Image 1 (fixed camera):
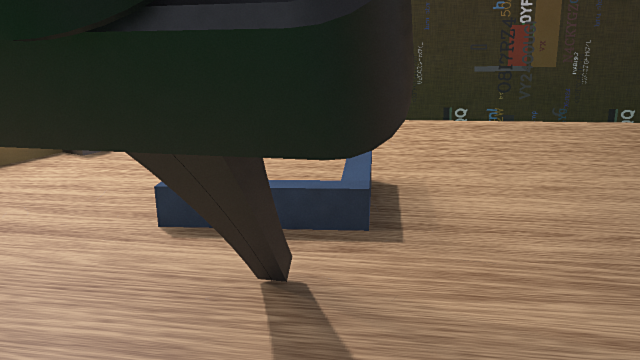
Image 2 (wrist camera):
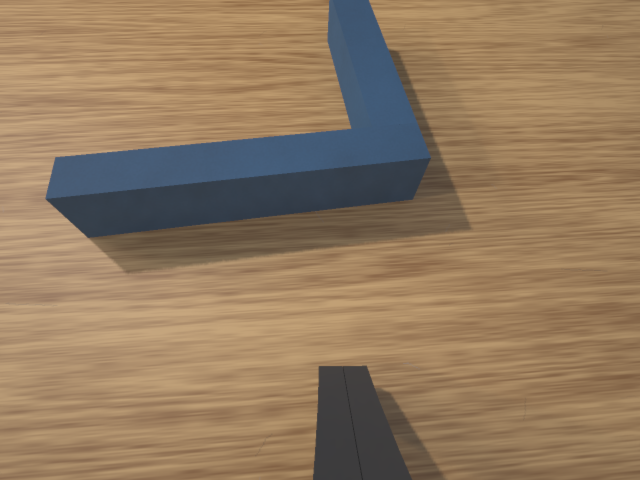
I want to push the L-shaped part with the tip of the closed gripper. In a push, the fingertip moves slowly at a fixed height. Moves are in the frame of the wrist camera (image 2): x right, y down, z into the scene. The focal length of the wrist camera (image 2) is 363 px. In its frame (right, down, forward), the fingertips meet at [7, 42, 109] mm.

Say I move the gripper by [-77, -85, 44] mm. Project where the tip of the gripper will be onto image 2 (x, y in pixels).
[152, 138]

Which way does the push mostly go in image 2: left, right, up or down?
up

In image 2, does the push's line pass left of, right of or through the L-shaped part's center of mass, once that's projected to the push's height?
Left of it

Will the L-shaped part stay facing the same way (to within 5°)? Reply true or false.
false
